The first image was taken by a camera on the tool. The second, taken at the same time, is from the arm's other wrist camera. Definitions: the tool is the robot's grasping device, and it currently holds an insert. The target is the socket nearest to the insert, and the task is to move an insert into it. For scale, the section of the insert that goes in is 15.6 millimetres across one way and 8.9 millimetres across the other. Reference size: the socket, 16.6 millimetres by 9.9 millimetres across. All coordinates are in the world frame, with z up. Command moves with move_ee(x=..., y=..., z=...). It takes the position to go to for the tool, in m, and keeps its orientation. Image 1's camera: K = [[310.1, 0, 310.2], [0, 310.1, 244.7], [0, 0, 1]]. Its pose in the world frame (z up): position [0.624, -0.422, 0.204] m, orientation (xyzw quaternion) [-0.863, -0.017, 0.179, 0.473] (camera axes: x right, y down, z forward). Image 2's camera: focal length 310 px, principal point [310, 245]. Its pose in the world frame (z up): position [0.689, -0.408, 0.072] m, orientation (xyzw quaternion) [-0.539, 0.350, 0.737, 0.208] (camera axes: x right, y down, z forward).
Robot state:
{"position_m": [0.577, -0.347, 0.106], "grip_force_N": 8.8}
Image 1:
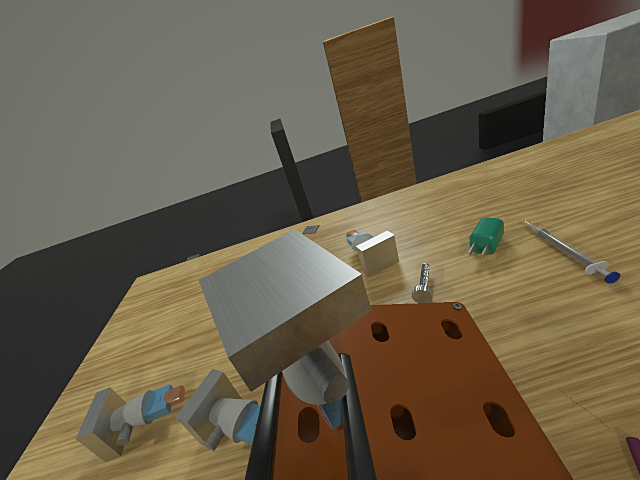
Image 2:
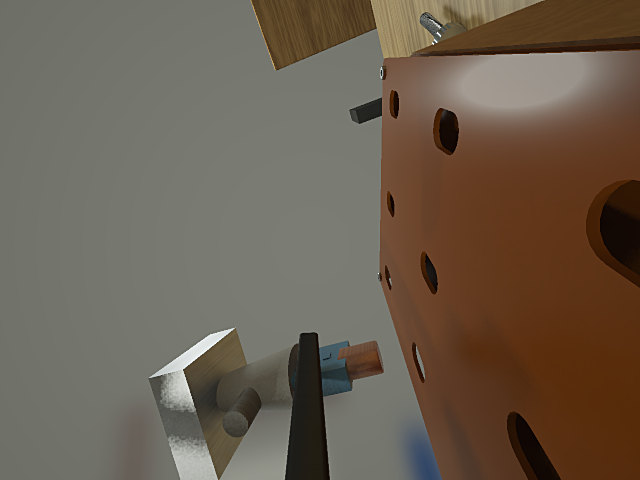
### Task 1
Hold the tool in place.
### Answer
move_ee(x=0.577, y=-0.347, z=0.106)
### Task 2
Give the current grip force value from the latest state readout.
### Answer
8.8 N
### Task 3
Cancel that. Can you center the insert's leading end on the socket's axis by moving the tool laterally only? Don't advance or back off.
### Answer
move_ee(x=0.565, y=-0.344, z=0.109)
